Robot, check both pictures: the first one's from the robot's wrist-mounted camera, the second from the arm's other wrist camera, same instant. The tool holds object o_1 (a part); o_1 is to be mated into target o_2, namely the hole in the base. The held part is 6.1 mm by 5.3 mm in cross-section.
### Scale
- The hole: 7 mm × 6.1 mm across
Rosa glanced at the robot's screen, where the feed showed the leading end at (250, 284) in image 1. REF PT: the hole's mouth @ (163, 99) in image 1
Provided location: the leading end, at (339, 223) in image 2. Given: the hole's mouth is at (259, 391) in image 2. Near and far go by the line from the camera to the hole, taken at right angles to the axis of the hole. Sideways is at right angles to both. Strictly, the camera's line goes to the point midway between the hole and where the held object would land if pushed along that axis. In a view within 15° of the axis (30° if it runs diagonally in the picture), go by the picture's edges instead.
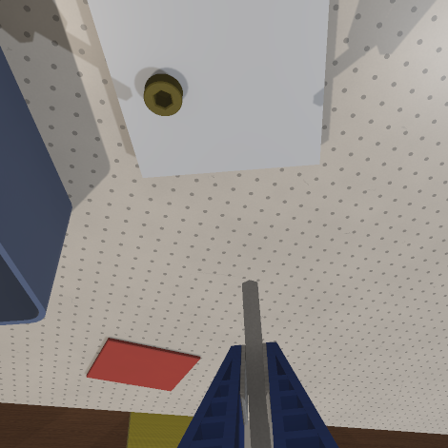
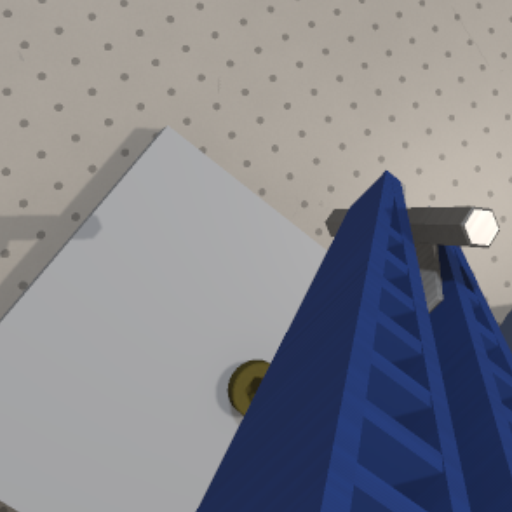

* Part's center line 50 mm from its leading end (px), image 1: (259, 426)
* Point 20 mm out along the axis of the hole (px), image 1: (159, 132)
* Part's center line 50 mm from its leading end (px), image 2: (450, 226)
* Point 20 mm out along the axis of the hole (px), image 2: (280, 406)
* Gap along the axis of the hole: 62.1 mm
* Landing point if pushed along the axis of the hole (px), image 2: (261, 221)
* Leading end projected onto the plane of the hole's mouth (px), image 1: (242, 168)
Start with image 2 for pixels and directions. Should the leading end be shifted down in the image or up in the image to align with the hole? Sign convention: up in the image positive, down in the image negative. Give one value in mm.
-39.0
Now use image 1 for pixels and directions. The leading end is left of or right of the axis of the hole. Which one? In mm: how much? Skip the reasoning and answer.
Right, 30.6 mm
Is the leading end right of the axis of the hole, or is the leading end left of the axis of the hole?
Right
